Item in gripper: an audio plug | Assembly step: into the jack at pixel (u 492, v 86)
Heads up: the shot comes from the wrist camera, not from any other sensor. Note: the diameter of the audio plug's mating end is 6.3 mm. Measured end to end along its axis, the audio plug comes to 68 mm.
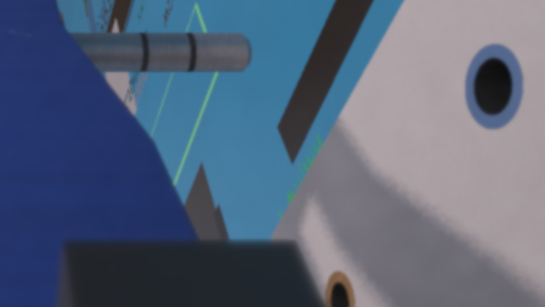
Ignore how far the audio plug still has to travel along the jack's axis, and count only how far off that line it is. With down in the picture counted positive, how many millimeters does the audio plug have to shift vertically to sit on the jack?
2 mm
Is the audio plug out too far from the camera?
Yes
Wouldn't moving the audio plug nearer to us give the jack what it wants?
Yes
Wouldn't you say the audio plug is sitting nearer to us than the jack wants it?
No
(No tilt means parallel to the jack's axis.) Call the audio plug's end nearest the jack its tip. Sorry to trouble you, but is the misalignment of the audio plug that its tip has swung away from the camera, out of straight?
No
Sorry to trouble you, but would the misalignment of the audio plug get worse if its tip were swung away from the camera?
No
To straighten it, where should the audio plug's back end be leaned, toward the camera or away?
It should be leaned toward the camera.
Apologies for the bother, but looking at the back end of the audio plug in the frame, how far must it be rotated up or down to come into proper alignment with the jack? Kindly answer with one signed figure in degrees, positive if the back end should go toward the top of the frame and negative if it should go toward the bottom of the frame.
+5°
